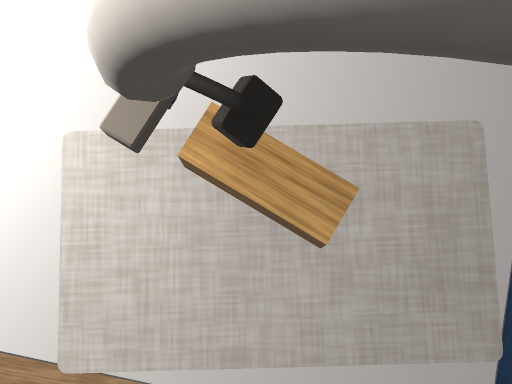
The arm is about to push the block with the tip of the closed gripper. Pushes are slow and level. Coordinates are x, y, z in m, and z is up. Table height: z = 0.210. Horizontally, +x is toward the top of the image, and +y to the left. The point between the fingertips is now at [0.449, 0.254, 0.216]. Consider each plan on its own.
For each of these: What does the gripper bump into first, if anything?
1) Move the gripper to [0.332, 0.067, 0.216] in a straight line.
The block
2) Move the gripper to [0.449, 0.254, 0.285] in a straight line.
Nothing
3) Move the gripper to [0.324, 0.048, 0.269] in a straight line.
The block
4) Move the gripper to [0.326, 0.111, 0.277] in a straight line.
The block
